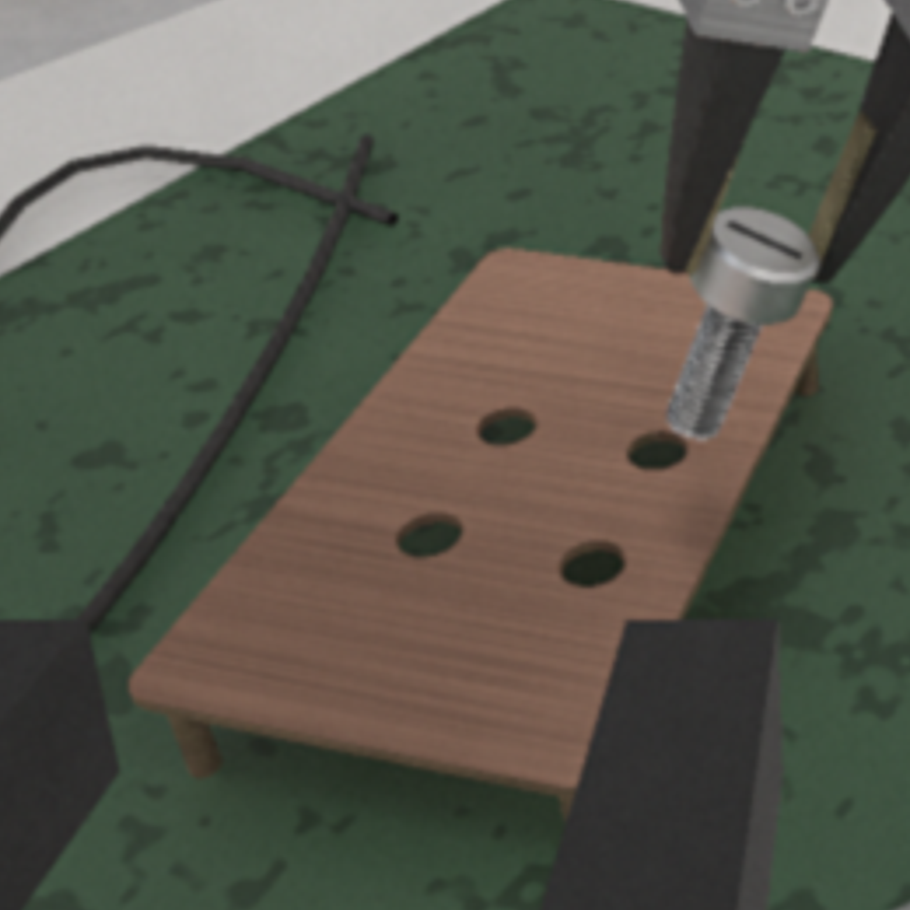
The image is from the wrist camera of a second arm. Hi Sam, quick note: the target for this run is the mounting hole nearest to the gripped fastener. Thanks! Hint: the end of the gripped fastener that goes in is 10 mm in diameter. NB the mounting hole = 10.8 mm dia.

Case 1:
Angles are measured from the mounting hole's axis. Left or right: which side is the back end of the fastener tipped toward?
Right

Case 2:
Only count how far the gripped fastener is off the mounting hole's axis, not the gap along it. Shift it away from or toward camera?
Away

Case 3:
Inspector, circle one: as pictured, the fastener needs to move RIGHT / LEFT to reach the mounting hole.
Left
